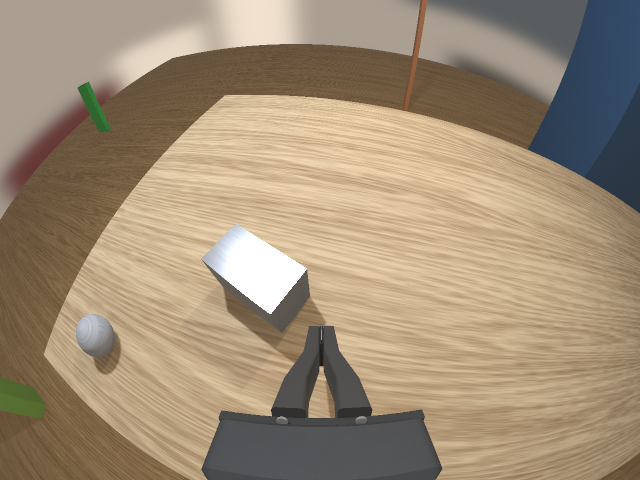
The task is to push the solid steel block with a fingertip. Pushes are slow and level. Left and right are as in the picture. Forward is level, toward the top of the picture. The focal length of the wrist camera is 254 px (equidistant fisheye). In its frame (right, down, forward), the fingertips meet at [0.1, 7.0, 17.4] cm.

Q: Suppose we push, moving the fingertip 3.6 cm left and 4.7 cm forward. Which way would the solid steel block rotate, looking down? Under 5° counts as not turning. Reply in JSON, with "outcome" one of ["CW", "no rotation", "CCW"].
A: {"outcome": "CCW"}
